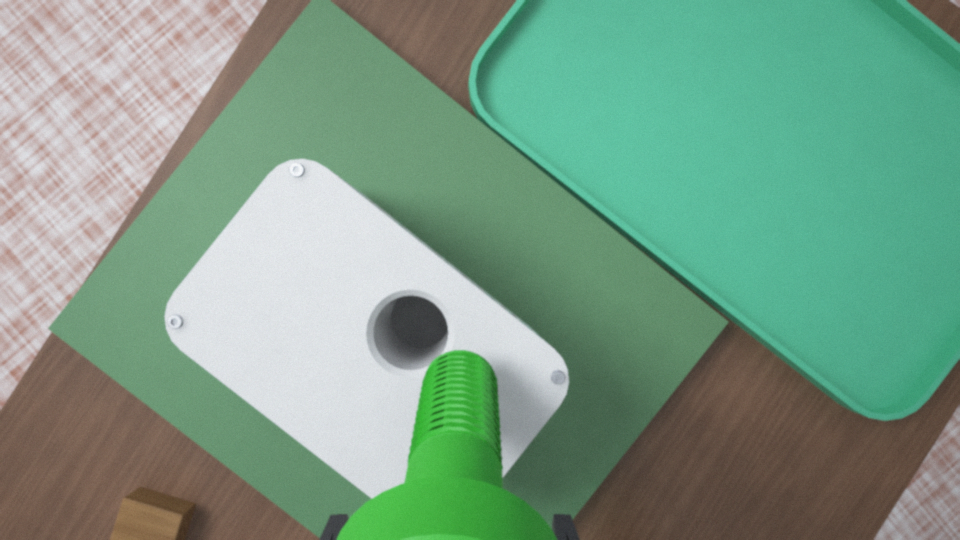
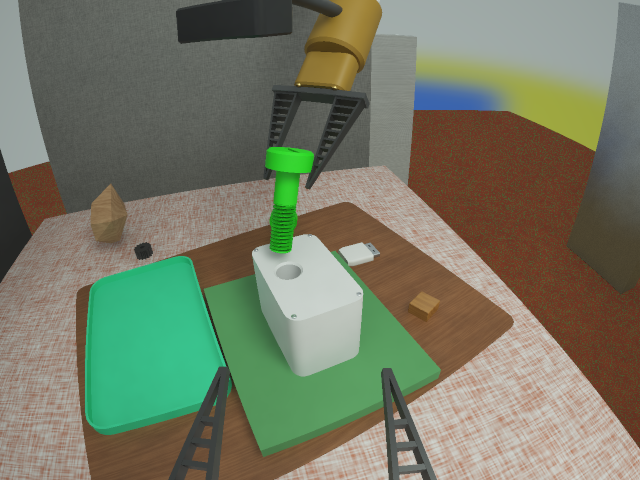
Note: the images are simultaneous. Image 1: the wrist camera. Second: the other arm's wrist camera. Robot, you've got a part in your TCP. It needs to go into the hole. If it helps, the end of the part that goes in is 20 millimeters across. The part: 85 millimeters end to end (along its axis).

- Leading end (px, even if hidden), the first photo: (460, 382)
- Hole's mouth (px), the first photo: (410, 333)
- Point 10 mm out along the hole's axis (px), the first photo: (407, 337)
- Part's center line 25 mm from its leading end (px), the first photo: (457, 431)
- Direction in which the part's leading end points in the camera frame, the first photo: [0.00, -0.28, 0.96]
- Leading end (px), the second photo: (280, 249)
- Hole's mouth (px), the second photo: (288, 270)
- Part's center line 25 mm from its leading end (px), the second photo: (283, 221)
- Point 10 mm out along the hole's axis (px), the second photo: (287, 260)
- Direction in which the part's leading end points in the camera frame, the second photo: [-0.13, 0.93, 0.34]
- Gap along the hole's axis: 10 mm
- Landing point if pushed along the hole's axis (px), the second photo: (281, 258)
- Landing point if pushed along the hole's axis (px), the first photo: (460, 375)
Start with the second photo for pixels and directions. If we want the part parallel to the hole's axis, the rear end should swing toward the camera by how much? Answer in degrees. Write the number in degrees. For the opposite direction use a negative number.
12.2
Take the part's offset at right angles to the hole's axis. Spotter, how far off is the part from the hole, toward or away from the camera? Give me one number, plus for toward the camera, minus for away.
-18 mm
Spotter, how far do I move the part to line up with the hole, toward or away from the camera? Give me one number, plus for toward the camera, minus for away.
+18 mm
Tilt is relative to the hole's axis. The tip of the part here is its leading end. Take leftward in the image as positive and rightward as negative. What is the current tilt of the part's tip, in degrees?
10.4°
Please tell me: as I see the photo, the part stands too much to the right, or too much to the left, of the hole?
Too much to the left
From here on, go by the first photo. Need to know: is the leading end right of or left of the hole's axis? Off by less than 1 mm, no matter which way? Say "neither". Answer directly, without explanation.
Right
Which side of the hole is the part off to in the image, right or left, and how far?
Right, 14 mm
